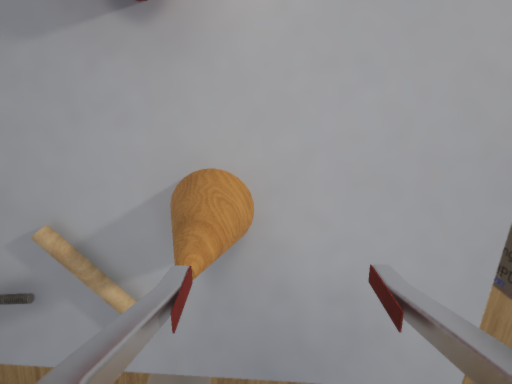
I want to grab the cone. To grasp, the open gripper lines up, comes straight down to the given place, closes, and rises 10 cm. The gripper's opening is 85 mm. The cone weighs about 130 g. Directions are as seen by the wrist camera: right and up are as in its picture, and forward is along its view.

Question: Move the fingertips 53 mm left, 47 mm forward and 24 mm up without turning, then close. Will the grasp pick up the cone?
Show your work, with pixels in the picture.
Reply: Open fingertips: (122, 216) and (257, 215)
Their height above the table: 96 mm
Way in: clear.
Between the pads: nothing. They close 13 mm to the side of it.
Answer: No.

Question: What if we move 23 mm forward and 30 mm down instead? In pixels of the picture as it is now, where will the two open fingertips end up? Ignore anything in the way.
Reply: (200, 317) and (354, 317)

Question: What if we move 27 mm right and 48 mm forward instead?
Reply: (249, 255) and (384, 254)
